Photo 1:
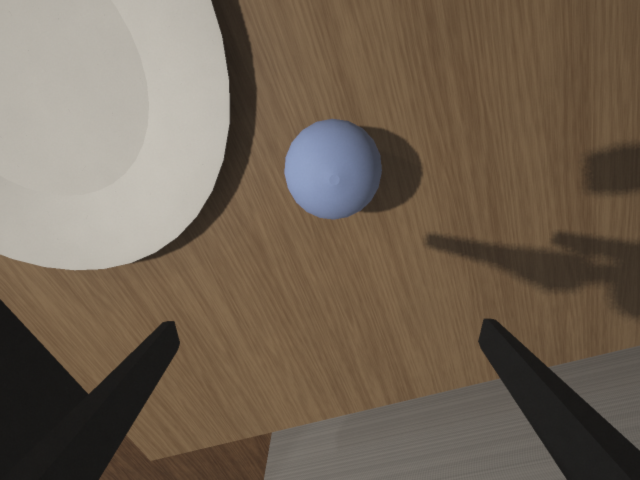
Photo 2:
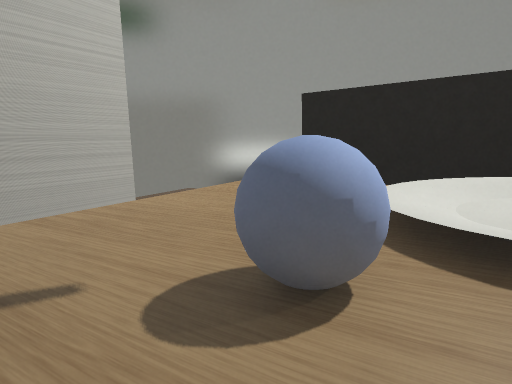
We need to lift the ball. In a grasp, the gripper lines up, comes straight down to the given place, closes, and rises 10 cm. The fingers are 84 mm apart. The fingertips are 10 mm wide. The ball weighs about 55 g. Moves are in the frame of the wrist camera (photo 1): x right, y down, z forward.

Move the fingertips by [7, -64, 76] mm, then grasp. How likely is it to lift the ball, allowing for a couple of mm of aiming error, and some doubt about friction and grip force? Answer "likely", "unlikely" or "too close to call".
too close to call
